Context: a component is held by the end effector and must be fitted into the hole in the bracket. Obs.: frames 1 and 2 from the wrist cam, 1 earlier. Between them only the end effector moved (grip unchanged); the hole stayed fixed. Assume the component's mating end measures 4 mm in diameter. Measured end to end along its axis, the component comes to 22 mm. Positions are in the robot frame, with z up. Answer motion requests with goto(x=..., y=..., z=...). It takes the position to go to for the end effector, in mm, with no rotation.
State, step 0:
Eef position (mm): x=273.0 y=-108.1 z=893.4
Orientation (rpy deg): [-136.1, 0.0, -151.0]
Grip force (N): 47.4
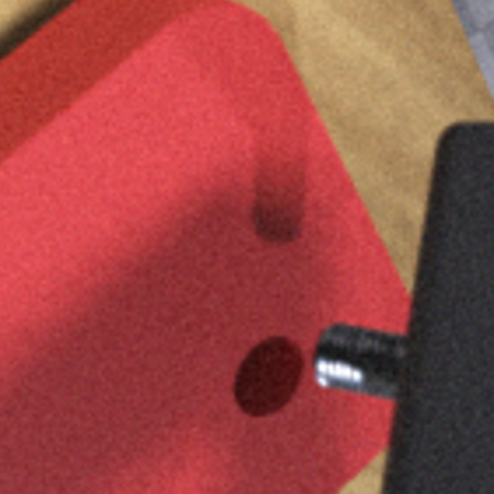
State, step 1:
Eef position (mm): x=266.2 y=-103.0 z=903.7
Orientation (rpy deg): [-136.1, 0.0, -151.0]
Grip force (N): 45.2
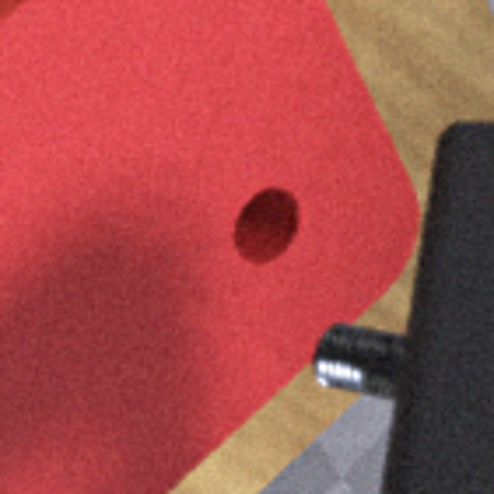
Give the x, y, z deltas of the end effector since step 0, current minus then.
x=-6.8 y=5.1 z=10.3
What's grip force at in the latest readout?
45.2 N
